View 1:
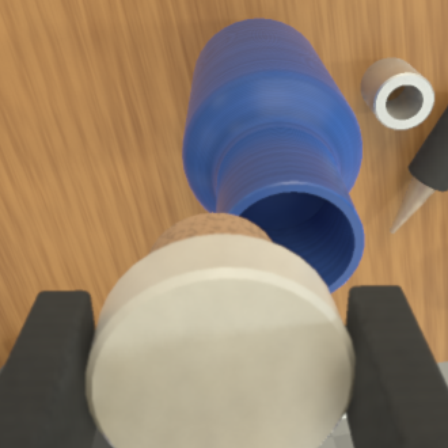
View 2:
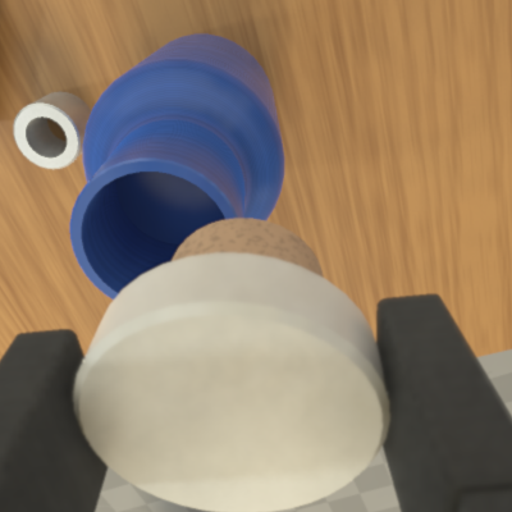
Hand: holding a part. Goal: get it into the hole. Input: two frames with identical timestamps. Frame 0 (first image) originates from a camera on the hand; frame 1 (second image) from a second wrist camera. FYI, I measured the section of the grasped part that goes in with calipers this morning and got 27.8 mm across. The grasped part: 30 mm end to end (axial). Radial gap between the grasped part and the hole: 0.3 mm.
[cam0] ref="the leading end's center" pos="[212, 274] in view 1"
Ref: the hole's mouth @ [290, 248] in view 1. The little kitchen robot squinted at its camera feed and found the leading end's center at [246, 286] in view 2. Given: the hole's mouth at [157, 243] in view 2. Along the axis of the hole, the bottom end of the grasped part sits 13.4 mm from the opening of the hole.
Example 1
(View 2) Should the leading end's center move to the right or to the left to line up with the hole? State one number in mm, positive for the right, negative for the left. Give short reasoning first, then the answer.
Leading end at [246, 286], hole at [157, 243]
Gap along the axis ≈ 13.4 mm
Pushed straight in, it lands at [246, 251]
Its miss has a component of 89.6 px to the right
Scale that way ≈ 5.26 px/mm
Offset = 89.6 / 5.26 = 17.0 mm
Answer: -17.0

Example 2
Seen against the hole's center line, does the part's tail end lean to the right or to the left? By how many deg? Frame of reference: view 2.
left, 2°

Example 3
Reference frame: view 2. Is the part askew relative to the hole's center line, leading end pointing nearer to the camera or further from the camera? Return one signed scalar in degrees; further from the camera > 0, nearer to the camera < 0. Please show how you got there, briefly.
Leading end at [246, 286]
30 mm back along its center line: [230, 428]
If it were straight, that would be at [243, 412]
The difference has a component of 19.3 px further from the camera
At about 6.06 px/mm, that's 19.3 / 6.06 = 3.2 mm
Its tail end leans asin(3.2 / 30) = 6° that way, so its leading end points nearer to the camera
Answer: -6
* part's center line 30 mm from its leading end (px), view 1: [223, 388]
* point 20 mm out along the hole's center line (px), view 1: [302, 310]
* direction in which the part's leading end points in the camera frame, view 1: [-0.07, -0.33, 0.94]
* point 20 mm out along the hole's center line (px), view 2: [136, 298]
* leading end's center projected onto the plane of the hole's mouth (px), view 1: [213, 235]
